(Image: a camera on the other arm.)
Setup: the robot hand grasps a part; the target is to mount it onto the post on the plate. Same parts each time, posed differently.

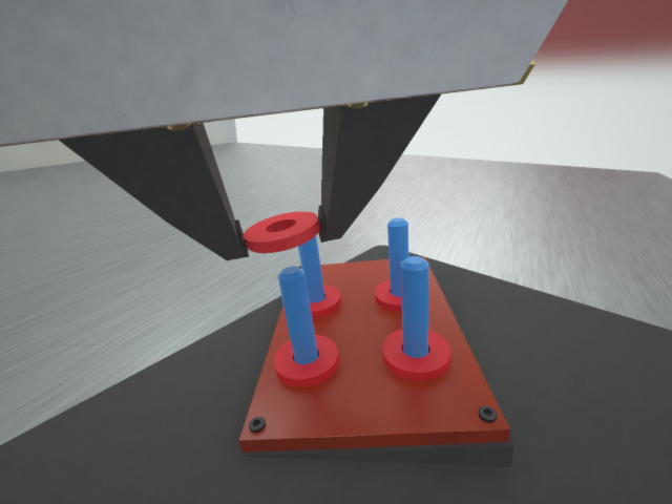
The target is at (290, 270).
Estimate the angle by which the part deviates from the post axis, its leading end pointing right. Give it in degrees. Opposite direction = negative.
+5
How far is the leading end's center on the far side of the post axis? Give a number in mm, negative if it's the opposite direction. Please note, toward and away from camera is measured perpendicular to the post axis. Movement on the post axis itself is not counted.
+2.4
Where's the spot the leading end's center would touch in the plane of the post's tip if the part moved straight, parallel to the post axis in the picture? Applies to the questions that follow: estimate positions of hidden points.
(289, 267)

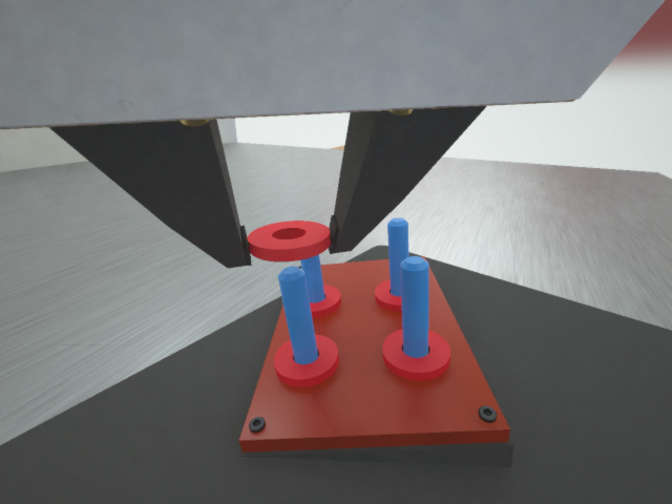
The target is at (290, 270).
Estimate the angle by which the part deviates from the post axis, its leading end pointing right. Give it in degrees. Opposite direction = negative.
-4
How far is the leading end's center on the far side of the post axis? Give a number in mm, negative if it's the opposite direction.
-8.0
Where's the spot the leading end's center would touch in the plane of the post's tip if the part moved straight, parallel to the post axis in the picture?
(296, 278)

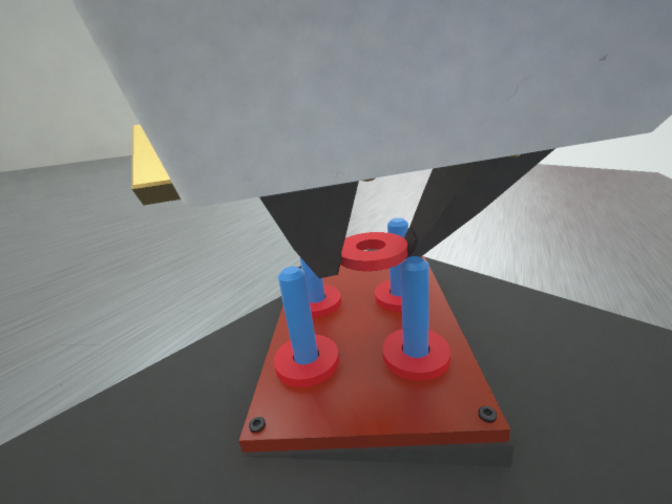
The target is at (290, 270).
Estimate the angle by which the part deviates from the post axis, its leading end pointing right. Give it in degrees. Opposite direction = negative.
0
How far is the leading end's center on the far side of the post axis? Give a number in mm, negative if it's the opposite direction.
+4.0
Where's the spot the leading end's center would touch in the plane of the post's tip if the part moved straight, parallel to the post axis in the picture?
(371, 255)

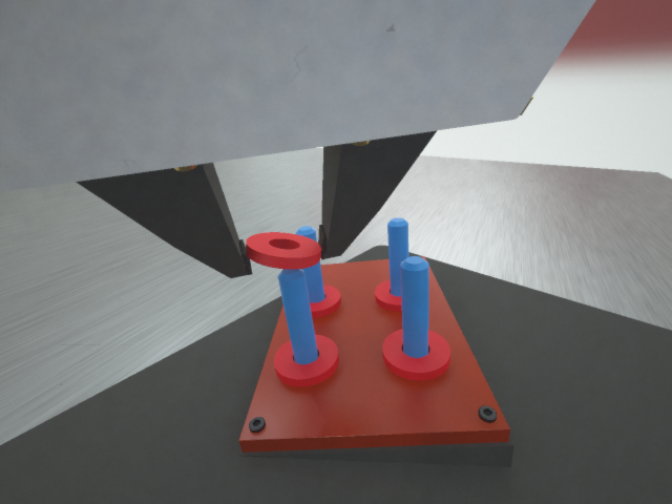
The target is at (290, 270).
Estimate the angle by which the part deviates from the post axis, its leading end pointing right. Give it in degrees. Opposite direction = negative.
-15
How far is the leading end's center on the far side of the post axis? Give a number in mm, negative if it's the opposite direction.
+1.2
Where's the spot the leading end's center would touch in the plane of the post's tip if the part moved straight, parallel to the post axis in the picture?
(286, 269)

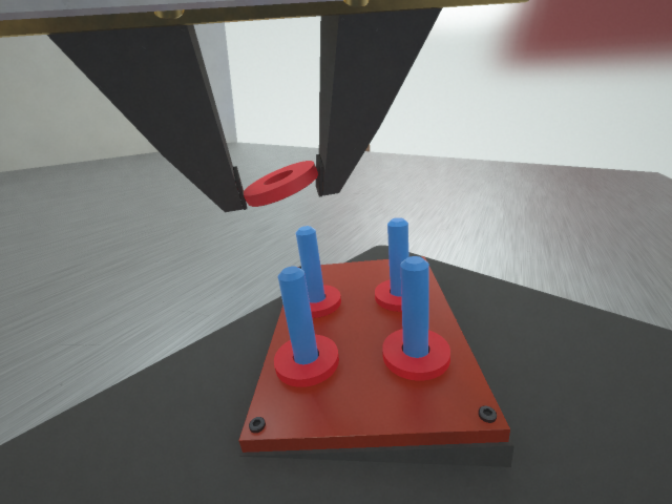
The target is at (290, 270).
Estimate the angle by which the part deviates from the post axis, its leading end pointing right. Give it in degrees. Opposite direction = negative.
+15
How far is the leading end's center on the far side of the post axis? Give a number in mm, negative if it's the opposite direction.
+6.7
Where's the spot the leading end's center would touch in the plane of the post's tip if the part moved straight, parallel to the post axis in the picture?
(296, 262)

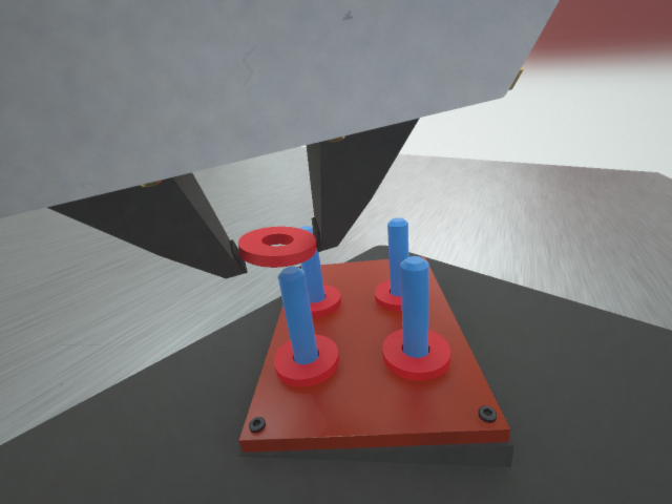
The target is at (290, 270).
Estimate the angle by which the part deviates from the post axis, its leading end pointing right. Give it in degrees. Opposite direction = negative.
-7
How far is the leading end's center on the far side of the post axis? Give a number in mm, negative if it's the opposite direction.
-0.1
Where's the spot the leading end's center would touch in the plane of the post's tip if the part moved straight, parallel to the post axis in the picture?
(282, 271)

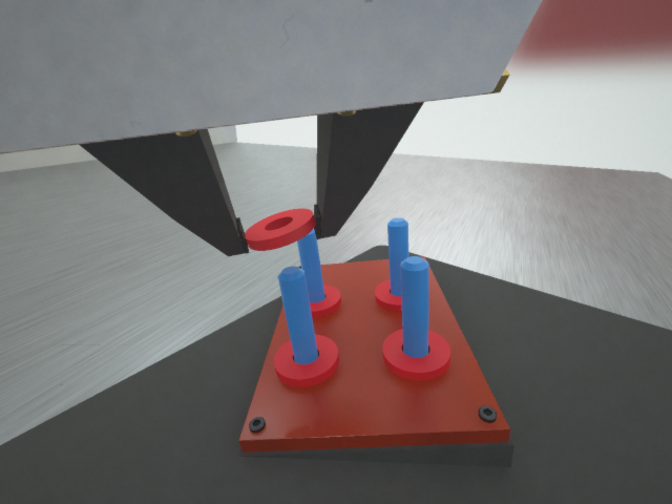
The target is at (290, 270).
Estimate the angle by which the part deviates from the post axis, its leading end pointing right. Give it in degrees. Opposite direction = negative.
+10
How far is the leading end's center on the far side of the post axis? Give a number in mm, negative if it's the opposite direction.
+10.0
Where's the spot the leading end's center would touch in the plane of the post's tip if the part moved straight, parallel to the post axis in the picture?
(287, 260)

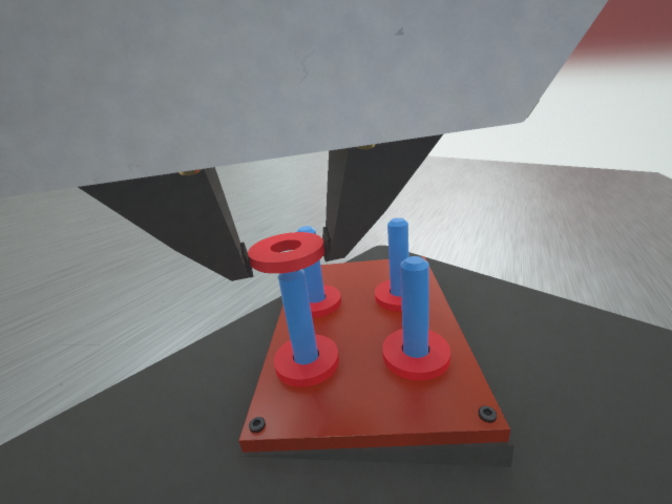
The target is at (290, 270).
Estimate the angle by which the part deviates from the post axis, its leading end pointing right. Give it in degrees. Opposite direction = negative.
0
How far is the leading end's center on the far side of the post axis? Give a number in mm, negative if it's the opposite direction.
0.0
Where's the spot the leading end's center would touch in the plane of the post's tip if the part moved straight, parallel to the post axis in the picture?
(290, 270)
